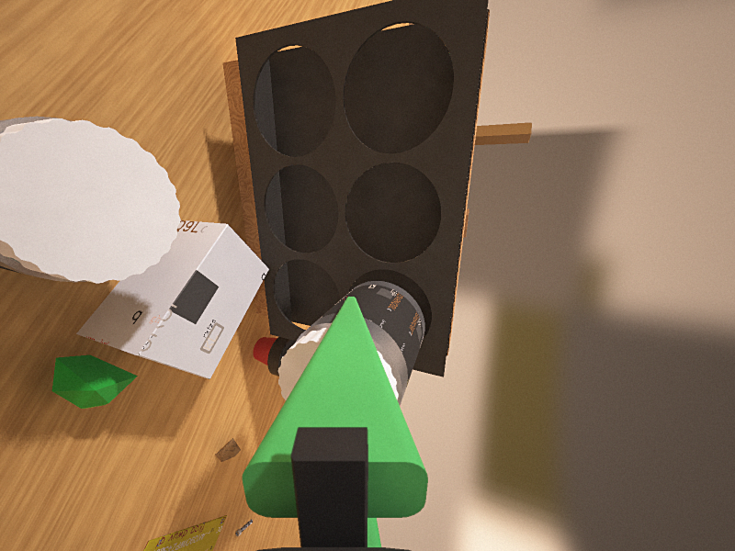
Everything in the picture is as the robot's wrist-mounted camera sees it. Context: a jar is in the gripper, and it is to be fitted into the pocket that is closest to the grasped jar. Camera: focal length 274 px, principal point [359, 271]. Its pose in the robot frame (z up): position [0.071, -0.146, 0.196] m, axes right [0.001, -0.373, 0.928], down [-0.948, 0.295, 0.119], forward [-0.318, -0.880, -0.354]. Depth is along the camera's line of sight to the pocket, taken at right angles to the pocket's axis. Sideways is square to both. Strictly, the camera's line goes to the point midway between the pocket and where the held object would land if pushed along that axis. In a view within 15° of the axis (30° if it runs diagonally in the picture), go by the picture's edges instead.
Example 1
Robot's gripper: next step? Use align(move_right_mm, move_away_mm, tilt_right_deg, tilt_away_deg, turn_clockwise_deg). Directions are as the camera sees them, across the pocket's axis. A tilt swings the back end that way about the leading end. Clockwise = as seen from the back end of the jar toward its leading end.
align(-0.9, -1.5, 0, 0, 0)
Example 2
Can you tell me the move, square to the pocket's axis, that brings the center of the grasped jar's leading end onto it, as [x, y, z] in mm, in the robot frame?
[1.7, 0.0, -0.1]
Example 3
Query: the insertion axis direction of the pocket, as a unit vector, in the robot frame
[0.00, -1.00, 0.00]
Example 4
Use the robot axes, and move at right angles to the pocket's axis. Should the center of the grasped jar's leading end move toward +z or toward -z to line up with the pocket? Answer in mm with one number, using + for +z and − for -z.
-0.1
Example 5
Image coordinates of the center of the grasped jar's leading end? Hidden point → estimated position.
[381, 320]
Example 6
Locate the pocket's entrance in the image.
[386, 311]
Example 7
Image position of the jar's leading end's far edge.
[364, 346]
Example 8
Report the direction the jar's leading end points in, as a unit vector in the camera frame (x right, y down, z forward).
[0.37, -0.29, 0.88]
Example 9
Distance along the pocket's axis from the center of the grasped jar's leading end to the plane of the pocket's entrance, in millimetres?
11.5 mm
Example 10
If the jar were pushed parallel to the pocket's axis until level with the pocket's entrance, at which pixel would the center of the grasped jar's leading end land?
[386, 313]
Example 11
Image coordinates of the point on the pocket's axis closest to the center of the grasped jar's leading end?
[381, 318]
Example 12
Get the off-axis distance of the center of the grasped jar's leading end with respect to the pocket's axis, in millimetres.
1.7 mm
